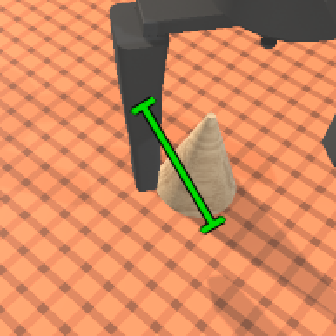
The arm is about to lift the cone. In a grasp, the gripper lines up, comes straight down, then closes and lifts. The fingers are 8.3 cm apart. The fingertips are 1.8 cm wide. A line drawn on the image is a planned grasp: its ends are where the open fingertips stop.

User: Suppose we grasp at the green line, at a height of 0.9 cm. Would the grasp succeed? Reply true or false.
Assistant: true
